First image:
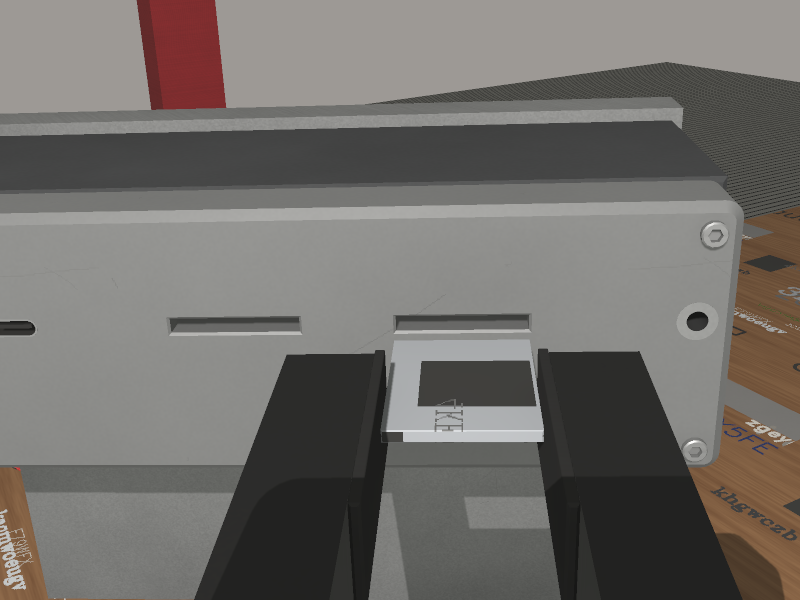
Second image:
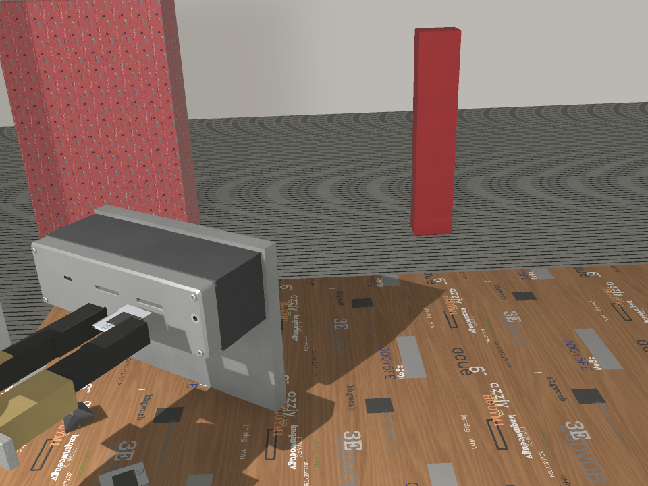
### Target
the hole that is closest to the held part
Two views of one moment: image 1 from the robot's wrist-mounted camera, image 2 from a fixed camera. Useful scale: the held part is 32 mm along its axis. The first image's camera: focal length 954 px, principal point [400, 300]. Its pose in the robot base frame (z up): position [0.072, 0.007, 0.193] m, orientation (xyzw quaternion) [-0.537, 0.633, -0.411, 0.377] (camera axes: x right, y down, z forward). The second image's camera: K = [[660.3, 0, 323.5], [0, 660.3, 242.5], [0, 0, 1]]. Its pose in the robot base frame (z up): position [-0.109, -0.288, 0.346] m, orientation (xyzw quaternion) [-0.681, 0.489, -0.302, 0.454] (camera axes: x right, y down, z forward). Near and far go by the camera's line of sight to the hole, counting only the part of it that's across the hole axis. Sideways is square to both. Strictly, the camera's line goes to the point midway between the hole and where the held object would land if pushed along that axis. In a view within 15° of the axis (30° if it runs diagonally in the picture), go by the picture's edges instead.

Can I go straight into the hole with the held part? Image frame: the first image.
Yes. It's lined up and straight, so slide it straight in.
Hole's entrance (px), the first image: [462, 323]
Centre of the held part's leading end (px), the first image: [461, 344]
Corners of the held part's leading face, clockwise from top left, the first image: [394, 340], [529, 339], [529, 349], [394, 350]
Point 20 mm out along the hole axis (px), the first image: [462, 371]
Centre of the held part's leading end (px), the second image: [140, 309]
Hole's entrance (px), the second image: [148, 303]
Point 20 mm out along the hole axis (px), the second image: [127, 316]
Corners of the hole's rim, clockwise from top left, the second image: [136, 298], [161, 306], [162, 309], [136, 301]
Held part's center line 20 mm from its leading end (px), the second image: [118, 322]
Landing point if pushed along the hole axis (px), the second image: [148, 304]
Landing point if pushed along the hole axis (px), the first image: [461, 325]
